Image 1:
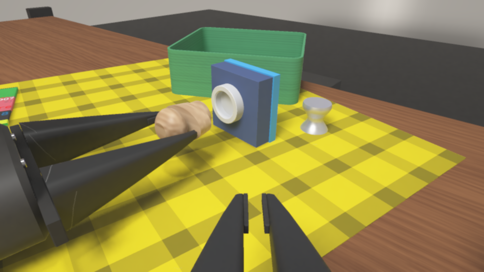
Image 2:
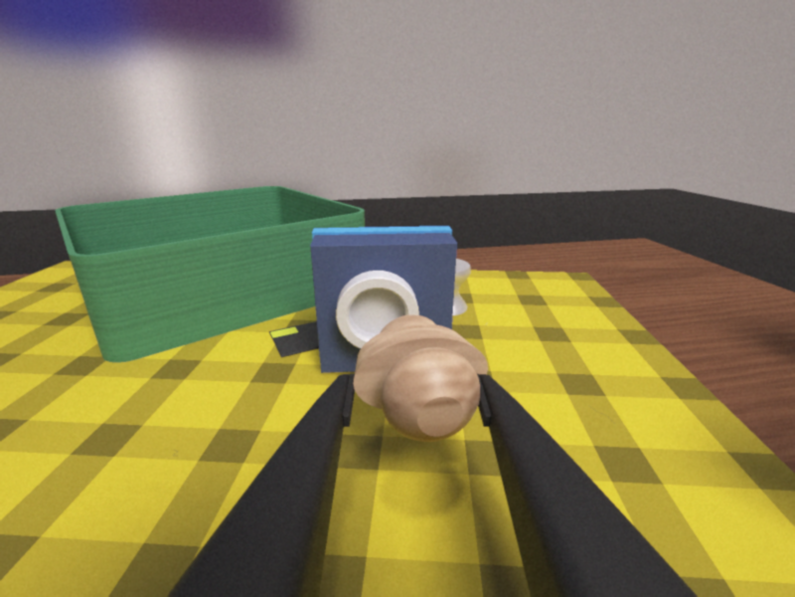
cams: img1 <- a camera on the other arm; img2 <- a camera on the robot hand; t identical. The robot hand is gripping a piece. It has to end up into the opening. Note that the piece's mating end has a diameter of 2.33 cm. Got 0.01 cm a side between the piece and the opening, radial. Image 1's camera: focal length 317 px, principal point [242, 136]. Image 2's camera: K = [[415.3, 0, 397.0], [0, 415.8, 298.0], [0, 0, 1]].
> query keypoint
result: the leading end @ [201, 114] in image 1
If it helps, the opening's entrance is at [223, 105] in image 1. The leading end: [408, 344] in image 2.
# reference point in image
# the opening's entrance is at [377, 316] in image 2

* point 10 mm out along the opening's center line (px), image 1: [214, 108]
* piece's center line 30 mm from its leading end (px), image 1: [170, 127]
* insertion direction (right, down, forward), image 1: [0.73, -0.33, 0.61]
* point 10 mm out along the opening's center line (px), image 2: [378, 327]
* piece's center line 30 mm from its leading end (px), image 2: [431, 396]
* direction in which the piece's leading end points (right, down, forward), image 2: [-0.19, -0.37, 0.91]
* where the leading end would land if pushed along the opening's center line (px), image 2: [401, 306]
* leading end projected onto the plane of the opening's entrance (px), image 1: [230, 104]
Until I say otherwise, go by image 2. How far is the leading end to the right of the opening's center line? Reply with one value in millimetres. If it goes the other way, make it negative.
10
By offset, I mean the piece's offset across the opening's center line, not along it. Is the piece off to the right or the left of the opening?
It's off to the right.
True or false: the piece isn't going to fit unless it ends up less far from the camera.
False
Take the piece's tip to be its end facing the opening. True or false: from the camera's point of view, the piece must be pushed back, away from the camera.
True
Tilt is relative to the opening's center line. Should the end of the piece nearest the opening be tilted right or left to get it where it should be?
right
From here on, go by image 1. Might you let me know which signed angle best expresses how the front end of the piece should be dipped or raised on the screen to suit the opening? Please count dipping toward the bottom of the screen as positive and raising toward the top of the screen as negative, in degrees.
+2°
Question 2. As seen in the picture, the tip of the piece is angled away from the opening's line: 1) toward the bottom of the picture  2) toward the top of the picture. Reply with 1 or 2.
2
